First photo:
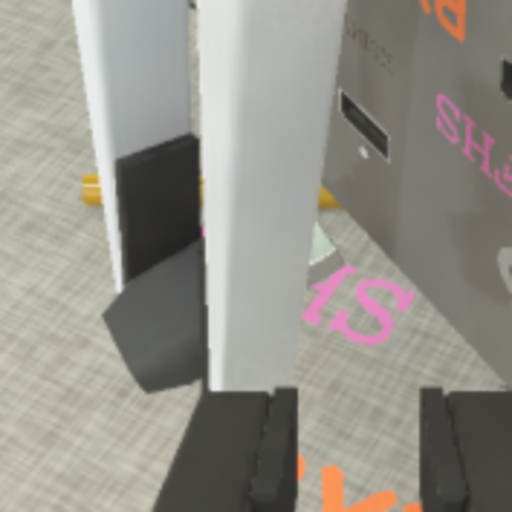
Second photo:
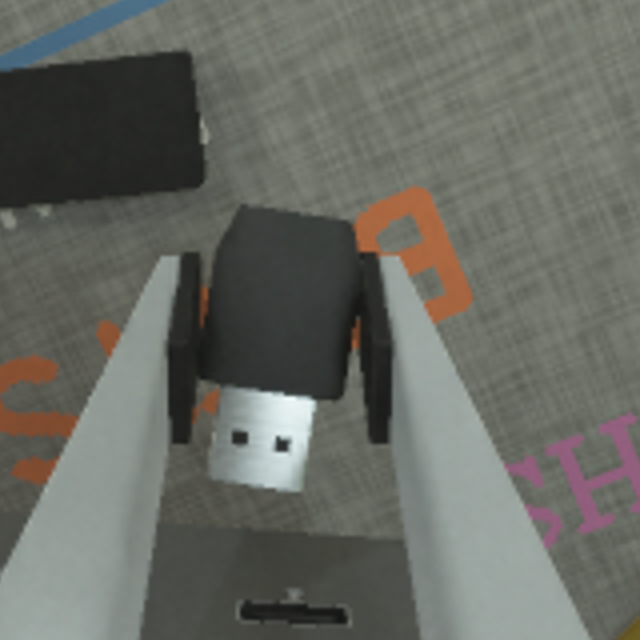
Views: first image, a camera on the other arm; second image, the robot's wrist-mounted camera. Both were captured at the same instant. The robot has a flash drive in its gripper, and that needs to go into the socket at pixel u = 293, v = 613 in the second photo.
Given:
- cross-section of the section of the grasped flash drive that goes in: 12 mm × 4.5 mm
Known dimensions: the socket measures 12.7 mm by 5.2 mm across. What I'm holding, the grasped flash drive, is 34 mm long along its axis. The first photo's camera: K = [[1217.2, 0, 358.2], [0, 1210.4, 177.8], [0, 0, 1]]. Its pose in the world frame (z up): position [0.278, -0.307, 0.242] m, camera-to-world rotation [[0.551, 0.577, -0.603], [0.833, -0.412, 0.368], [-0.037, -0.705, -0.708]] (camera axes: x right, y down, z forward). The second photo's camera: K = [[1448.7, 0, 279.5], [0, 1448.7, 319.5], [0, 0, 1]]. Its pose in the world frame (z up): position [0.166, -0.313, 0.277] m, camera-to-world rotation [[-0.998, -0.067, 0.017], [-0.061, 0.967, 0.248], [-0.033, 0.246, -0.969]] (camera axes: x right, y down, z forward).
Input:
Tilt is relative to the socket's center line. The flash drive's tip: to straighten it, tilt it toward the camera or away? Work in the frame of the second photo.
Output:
Away, by 13.8°.
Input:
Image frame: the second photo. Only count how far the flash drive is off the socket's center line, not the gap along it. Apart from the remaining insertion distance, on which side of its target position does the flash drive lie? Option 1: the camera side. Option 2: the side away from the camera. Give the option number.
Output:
2
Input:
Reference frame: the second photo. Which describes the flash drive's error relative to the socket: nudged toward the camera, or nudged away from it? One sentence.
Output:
It's nudged away from the camera.
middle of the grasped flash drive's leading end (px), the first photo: (324, 232)
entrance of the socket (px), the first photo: (364, 124)
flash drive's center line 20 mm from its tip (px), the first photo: (207, 303)
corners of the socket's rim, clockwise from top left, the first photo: (340, 89), (388, 135), (389, 161), (342, 114)
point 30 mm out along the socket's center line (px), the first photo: (185, 209)
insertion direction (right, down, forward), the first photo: [0.83, -0.41, 0.37]
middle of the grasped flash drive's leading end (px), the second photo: (253, 485)
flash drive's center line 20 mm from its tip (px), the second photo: (278, 325)
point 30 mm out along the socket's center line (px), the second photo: (310, 371)
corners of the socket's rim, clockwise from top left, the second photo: (241, 600), (346, 608), (347, 627), (239, 619)
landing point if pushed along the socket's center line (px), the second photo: (248, 572)
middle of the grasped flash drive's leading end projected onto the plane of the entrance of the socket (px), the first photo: (388, 199)
